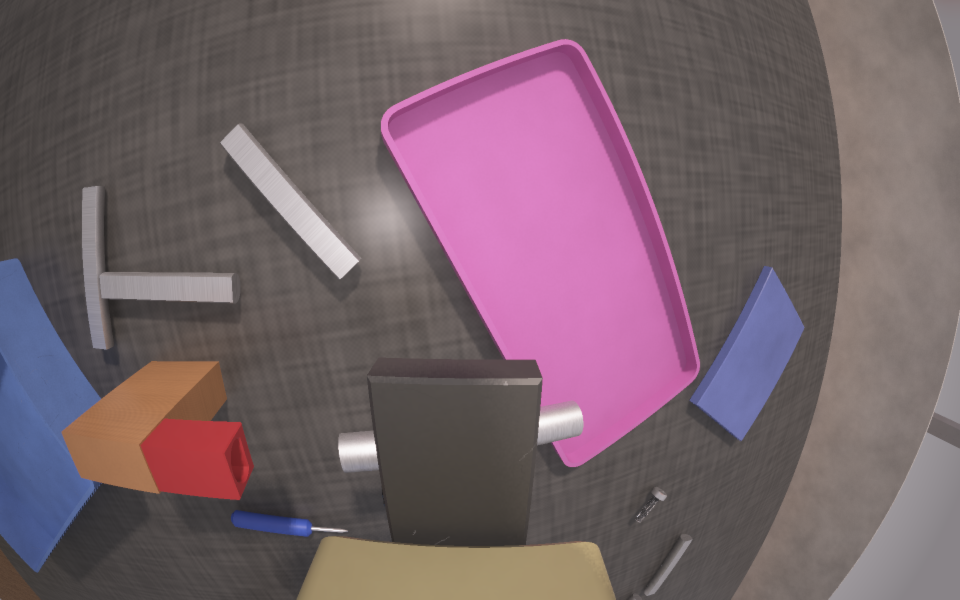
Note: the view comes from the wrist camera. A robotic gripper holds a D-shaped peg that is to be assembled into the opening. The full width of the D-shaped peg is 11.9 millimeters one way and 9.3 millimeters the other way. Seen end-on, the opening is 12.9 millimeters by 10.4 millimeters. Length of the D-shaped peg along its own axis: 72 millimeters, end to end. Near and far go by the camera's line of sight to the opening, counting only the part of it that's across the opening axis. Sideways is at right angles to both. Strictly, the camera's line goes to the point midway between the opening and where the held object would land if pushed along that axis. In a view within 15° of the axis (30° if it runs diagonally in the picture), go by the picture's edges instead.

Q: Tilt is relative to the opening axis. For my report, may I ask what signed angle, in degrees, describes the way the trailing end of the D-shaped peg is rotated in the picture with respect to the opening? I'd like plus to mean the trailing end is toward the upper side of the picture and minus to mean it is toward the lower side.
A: +2.3°
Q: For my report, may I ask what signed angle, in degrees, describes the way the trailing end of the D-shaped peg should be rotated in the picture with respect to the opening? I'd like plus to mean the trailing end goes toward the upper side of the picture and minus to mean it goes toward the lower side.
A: -2.3°
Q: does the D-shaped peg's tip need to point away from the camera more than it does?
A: no
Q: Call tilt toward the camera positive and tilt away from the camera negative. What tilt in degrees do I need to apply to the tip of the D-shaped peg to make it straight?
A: +1.5°
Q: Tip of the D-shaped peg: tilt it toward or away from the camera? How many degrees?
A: Toward, 1.5°
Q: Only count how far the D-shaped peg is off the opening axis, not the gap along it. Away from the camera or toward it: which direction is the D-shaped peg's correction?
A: Toward the camera.
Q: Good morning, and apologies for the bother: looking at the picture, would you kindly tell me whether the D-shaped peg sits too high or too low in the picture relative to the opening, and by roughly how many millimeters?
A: Too high, by 2.3 mm
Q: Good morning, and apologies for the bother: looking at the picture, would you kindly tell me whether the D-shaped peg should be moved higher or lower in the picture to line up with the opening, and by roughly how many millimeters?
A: Lower, by 2.3 mm
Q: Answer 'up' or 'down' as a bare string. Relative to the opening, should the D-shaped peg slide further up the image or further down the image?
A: down
